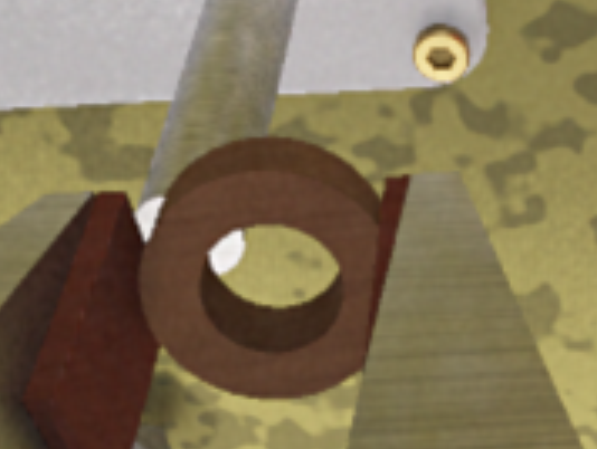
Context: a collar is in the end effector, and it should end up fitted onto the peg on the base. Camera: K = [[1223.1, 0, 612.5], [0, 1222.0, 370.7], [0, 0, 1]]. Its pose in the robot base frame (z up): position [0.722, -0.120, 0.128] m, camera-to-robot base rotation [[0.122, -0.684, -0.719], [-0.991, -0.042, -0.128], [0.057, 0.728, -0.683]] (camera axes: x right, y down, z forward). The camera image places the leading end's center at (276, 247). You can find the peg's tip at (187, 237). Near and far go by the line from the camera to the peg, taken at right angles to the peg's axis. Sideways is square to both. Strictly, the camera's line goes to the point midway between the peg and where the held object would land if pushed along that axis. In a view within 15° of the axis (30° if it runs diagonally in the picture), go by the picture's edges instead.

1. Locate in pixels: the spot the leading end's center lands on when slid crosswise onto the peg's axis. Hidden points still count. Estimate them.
(167, 312)

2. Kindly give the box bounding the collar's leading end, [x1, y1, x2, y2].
[154, 134, 394, 350]

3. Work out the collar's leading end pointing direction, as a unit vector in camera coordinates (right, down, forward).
[-0.20, -0.47, 0.86]

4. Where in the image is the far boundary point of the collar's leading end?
(251, 348)

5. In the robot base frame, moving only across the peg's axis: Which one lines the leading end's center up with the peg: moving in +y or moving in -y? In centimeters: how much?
+y, 0.83 cm

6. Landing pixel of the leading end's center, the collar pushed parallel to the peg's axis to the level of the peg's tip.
(291, 173)

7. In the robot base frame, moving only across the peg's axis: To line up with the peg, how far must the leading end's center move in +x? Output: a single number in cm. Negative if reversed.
-0.69

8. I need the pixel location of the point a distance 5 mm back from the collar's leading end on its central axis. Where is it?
(274, 276)

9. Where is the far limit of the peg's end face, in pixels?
(180, 274)

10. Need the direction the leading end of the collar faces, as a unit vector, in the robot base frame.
[-0.33, 0.11, -0.94]

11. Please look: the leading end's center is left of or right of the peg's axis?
Right

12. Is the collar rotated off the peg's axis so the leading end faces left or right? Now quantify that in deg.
Left, 1°

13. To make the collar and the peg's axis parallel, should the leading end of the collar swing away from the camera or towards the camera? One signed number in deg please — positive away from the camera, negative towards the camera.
-20

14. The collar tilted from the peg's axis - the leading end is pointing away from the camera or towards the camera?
Away

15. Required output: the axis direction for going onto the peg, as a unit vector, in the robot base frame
[0.00, 0.00, -1.00]

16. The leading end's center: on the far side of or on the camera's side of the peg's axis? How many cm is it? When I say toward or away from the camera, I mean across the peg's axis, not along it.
Camera's side, 0.88 cm

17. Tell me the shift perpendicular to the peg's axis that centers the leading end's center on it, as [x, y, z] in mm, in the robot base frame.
[-6.9, 8.3, 0.0]

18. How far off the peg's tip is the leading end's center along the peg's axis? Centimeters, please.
0.84 cm
